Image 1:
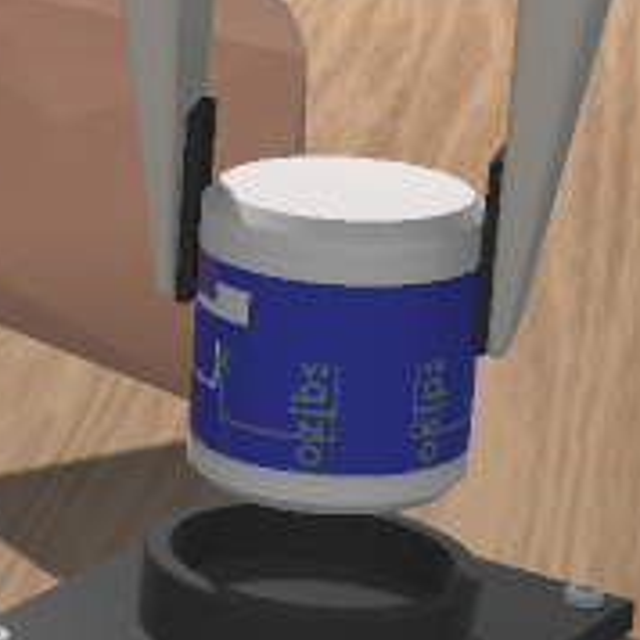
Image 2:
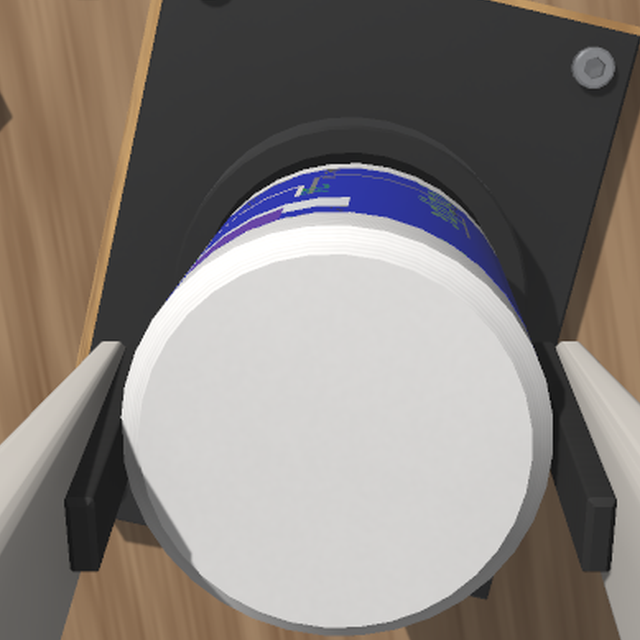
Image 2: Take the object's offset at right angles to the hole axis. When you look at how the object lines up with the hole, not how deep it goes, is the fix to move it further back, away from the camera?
Yes

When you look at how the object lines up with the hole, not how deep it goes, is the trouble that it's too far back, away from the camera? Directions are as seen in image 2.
No

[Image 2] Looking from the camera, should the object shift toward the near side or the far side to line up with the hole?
Far side

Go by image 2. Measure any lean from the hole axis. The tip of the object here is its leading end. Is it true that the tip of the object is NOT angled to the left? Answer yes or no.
yes

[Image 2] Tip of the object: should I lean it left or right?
Left.
